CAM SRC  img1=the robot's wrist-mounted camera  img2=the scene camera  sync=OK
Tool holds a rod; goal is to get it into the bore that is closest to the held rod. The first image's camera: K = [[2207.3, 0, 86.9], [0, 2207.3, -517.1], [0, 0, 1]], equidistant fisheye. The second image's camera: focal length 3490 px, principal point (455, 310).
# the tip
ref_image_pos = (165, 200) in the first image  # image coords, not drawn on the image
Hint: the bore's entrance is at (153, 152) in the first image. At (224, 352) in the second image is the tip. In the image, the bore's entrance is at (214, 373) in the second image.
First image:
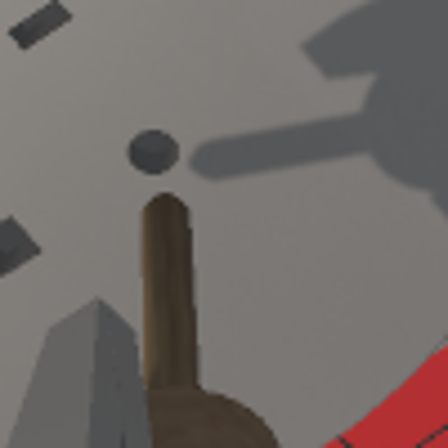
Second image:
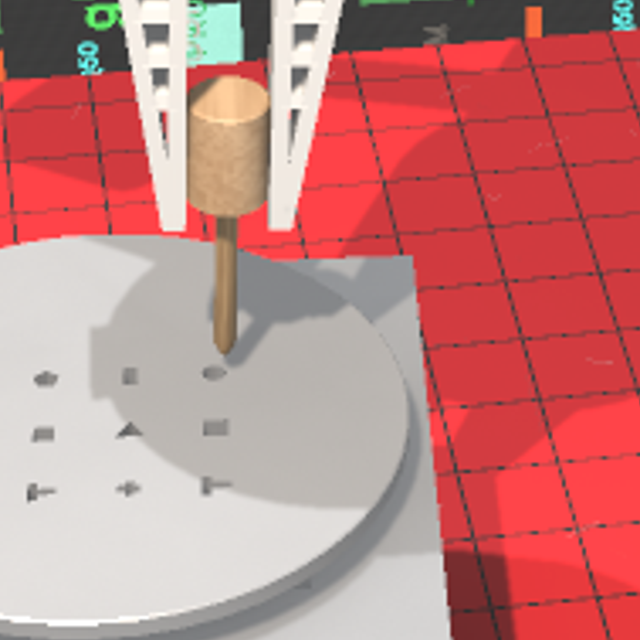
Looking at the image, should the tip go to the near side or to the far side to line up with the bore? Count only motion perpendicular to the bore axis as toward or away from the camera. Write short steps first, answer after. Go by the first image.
The first image: tip at (165, 200), bore at (153, 152)
The second image: tip at (224, 352), bore at (214, 373)
Let g be the gap along the axis, d the offset away from the first image's camera, and s the offset to the right in the first image
s ≈ 1.1 mm
In the first image it looks 4.1 mm out along the axis: 0.5 g + 0.87 d = 4.1
In the second image it looks 3.8 mm out along the axis: 0.79 g - 0.39 d + 0.47 s = 3.8
Solving: g = 5.0 mm, d = 1.8 mm
=> Near side
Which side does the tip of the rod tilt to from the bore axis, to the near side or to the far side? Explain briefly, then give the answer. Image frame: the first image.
If it were straight, the rod would be seen about 31° from end-on
It's seen about 33° from end-on
Its back end leans 33 - 31 = 2° to the far side, so its tip points to the near side
=> Near side
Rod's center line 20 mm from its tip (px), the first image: (170, 339)
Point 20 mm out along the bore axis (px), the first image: (149, 277)
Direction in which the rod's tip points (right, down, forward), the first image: [0.01, -0.25, 0.97]
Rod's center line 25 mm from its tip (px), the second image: (226, 241)
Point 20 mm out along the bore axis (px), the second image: (210, 286)
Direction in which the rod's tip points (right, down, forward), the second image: [-0.05, 0.81, 0.59]
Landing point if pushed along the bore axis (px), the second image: (225, 373)
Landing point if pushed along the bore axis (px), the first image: (165, 170)
